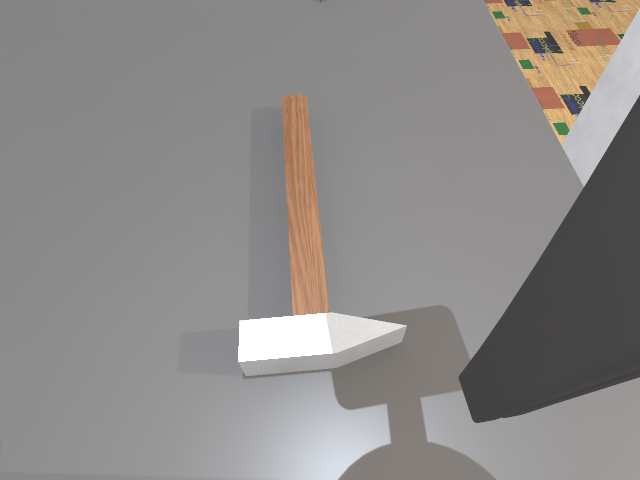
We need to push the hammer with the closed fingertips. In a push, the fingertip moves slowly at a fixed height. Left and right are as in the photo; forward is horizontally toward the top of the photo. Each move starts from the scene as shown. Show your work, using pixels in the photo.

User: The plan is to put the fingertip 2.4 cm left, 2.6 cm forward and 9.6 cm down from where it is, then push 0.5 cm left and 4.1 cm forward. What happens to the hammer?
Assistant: Center of mass: (306, 318)
Path: (360, 395) to (346, 315)
Looking along the push, its line passes 2.0 cm right of the center of mass.
Pushing on the right turns it counterclockwise.
Answer: It slides, and turns counterclockwise by about 25° (seen from above).

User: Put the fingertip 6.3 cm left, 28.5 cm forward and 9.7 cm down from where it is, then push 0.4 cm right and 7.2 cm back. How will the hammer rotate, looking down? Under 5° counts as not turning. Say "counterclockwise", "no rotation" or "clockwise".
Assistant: Center of mass: (306, 318)
Path: (295, 70) to (297, 129)
Looking along the push, its line passes 0.1 cm right of the center of mass.
That leaves almost no lever to turn it.
Answer: no rotation
